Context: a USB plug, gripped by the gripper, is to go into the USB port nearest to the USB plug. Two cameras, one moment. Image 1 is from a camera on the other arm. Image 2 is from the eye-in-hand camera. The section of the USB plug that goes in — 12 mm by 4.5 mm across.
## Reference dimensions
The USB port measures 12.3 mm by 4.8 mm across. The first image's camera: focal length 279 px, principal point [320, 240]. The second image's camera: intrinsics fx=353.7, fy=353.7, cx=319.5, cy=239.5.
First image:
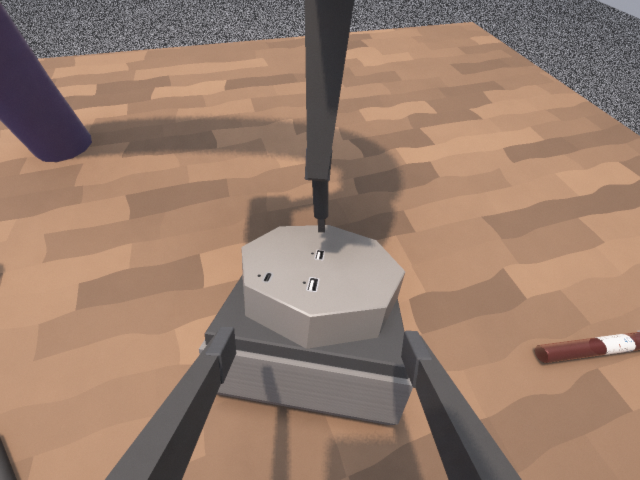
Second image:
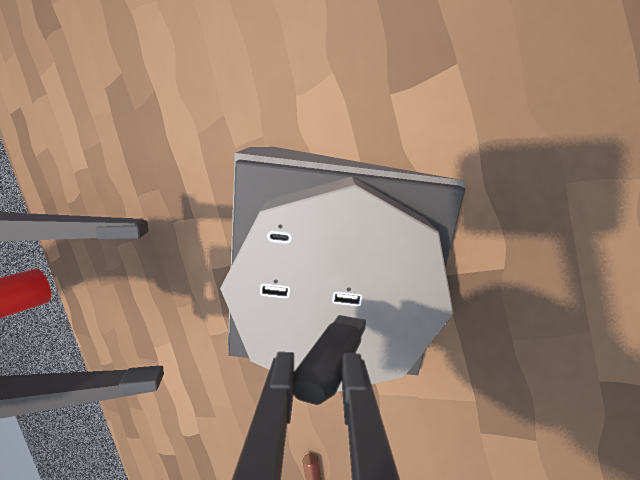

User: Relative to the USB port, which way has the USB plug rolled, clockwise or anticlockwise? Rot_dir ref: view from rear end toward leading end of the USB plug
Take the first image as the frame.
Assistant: Anticlockwise
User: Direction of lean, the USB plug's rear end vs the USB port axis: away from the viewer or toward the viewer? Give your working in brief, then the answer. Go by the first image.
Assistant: If it were straight, the USB plug would be seen about 65° from end-on
It's seen about 46° from end-on
Its rear end leans 65 - 46 = 19° toward the viewer, so its leading end points away from the viewer
Answer: Toward
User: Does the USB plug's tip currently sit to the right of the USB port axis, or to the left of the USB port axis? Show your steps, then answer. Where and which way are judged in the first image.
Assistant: Leading end at [321, 226], USB port at [319, 254]
Gap along the axis ≈ 21.5 mm
Pushed straight in, it lands at [318, 254]
Its miss has a component of 1.3 px to the left
Scale that way ≈ 1.43 px/mm
Offset = 1.3 / 1.43 = 0.9 mm
Answer: Left
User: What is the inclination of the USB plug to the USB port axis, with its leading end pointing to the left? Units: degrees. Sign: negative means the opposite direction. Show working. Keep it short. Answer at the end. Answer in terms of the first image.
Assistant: Leading end at [321, 226]
30 mm back along its center line: [320, 189]
If it were straight, that would be at [327, 182]
The difference has a component of 5.4 px to the left
At about 1.66 px/mm, that's 5.4 / 1.66 = 3.3 mm
Its rear end leans asin(3.3 / 30) = 6° that way, so its leading end points to the right
Answer: -6
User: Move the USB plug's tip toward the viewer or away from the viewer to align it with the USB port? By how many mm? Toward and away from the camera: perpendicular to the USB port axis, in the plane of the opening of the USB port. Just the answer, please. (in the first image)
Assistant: 0.6 mm toward
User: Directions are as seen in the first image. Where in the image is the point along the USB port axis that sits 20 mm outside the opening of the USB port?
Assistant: [322, 229]
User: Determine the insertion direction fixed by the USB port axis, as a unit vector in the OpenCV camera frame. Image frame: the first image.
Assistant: [-0.10, 0.88, 0.46]
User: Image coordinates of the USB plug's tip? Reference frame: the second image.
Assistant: [351, 321]
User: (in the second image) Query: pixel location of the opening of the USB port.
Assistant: [347, 298]
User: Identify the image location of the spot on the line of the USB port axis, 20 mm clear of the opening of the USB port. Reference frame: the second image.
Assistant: [350, 321]
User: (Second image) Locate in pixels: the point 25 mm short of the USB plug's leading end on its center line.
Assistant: [334, 350]
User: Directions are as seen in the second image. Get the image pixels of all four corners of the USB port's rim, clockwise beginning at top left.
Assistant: [335, 293], [360, 295], [359, 304], [333, 301]
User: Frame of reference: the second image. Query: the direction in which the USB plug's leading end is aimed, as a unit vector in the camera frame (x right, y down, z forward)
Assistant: [0.33, -0.19, 0.93]
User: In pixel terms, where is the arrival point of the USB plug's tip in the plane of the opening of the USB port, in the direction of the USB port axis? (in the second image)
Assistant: [348, 297]
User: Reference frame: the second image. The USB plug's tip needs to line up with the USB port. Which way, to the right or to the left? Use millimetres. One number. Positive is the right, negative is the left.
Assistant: -0.8
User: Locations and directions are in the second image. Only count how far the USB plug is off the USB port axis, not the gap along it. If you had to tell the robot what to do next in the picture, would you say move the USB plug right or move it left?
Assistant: I'd say move it left.
